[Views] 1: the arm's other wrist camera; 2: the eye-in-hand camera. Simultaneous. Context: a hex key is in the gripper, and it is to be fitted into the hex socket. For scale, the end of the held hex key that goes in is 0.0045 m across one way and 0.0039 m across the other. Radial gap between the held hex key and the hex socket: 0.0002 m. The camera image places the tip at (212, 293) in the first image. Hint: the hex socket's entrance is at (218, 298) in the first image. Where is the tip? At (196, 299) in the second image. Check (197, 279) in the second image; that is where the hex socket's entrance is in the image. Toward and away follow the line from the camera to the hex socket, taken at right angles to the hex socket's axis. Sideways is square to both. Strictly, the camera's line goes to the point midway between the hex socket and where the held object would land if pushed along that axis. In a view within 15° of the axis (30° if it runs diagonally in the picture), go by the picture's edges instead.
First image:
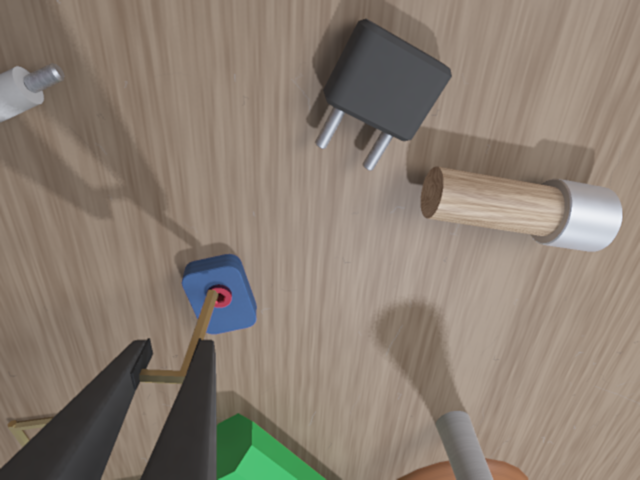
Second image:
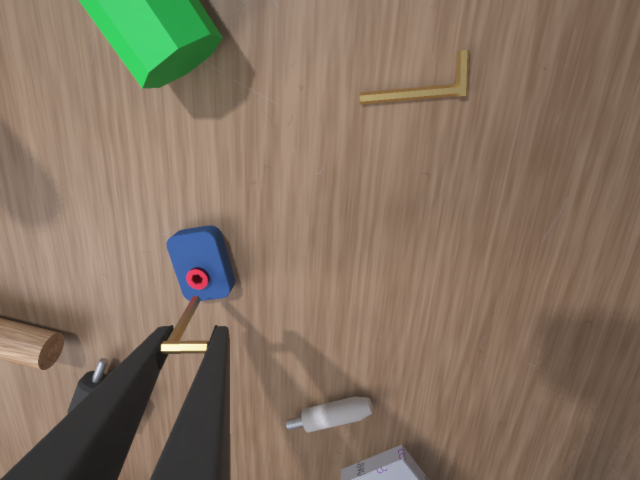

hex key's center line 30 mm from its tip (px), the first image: (191, 355)
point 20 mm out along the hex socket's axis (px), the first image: (214, 333)
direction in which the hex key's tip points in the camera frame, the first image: [0.05, -0.59, 0.80]
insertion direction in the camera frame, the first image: [-0.09, -0.54, 0.83]
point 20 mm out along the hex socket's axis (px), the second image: (178, 301)
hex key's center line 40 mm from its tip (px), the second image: (168, 349)
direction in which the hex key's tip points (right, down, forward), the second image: [-0.04, -0.30, 0.95]
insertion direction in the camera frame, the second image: [0.10, -0.36, 0.93]
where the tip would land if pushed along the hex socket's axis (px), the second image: (200, 293)
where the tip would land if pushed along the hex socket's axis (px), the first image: (213, 284)

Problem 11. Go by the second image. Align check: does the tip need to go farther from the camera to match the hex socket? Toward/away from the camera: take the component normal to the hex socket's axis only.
no

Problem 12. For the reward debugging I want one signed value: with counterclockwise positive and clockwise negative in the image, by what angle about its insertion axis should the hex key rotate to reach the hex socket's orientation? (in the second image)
11°

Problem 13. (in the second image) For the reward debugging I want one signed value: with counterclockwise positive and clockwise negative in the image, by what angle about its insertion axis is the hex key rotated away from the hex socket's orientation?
-11°

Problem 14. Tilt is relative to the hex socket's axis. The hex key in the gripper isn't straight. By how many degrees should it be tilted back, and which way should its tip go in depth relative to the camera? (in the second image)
8°, tip toward the camera

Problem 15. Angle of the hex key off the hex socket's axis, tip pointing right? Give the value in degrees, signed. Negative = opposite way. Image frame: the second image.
-4

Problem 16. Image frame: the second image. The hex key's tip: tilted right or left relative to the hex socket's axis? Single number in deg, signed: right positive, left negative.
-4

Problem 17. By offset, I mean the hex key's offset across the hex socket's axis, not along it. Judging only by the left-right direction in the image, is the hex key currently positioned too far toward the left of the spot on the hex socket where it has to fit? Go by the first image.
Yes

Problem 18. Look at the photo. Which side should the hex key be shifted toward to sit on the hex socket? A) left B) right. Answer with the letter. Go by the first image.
B

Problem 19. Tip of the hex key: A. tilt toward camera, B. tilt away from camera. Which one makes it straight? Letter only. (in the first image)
B

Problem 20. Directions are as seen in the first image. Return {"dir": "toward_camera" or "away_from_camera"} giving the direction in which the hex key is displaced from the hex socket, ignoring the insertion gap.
{"dir": "toward_camera"}
